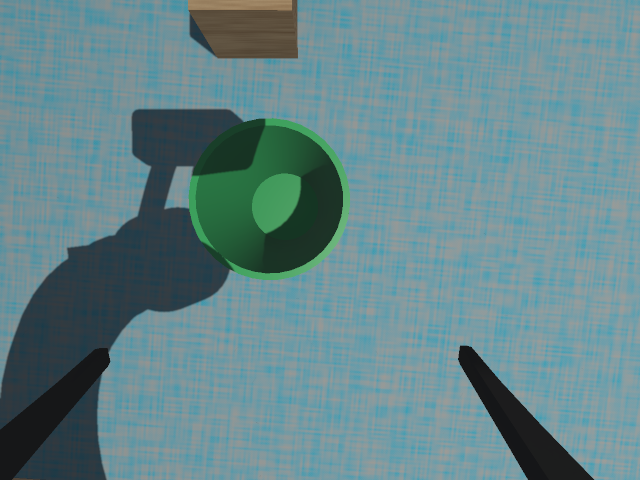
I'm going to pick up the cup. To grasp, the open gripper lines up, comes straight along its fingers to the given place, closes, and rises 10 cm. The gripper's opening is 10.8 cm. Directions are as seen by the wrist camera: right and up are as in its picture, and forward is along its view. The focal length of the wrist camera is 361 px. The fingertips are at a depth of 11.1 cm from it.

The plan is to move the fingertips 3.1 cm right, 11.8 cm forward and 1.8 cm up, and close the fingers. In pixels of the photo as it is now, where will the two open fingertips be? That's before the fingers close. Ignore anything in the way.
[267, 266] and [436, 265]

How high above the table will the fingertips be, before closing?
4.9 cm

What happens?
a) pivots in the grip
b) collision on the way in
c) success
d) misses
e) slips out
d

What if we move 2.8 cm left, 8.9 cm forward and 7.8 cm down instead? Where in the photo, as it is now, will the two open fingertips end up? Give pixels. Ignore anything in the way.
[151, 444] and [346, 442]

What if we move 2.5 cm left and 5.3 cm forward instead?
[121, 317] and [359, 316]

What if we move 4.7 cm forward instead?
[171, 319] and [418, 318]

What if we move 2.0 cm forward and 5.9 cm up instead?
[141, 173] and [437, 173]

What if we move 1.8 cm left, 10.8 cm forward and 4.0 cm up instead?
[183, 233] and [361, 232]

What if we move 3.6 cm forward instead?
[161, 326] and [424, 324]

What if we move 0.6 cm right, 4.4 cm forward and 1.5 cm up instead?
[183, 287] and [434, 285]
